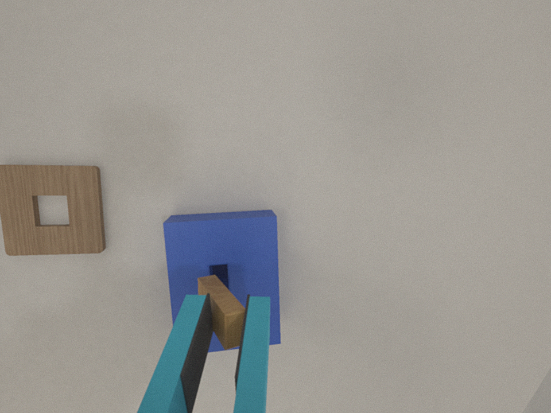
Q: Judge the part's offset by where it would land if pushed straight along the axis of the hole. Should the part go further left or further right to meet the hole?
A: right
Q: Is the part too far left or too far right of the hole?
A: left
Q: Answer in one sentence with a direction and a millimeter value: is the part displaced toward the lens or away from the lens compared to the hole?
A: It is displaced 3.0 mm away from the lens.
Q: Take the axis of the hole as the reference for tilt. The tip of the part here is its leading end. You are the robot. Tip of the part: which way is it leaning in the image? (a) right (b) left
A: b
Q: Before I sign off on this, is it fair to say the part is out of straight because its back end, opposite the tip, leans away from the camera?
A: No
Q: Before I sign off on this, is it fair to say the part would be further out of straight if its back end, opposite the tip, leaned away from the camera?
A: No
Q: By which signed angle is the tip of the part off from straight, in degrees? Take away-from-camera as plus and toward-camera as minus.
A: +4°
